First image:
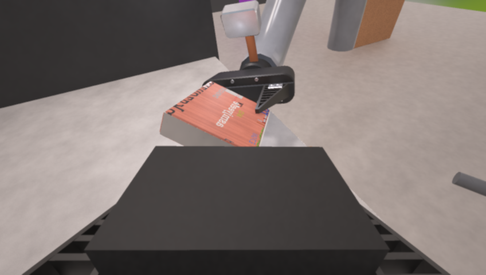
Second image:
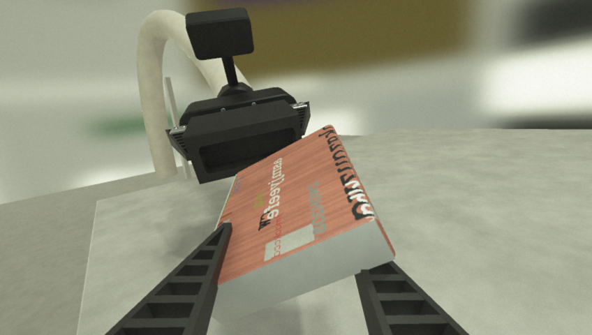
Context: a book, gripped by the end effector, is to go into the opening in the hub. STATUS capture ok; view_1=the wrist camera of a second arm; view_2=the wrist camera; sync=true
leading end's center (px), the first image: (206, 144)
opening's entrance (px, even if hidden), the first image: (237, 176)
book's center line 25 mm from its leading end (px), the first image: (216, 130)
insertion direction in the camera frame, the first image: [0.01, 0.50, -0.87]
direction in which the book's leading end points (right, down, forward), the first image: [-0.22, 0.48, -0.85]
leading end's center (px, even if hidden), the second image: (289, 161)
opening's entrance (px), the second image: (250, 150)
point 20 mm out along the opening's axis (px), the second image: (253, 160)
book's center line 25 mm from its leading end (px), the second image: (289, 179)
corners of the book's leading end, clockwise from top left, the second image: (236, 174), (331, 123), (344, 149), (252, 194)
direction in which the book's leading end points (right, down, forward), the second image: [-0.02, -0.47, 0.88]
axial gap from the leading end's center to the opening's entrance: 37.3 mm
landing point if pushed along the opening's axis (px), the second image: (279, 144)
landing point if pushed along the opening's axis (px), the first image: (197, 176)
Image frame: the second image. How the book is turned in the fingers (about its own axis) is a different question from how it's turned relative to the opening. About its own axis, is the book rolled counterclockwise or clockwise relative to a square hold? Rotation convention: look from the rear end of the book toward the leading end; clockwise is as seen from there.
counterclockwise
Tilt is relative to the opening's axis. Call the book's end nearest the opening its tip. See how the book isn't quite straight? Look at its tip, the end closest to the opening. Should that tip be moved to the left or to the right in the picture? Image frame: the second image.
Left
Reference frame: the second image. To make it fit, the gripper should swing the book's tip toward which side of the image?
Left
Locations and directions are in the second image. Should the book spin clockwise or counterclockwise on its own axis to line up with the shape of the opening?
clockwise
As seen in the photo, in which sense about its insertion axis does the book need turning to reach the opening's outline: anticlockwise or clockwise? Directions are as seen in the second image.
clockwise
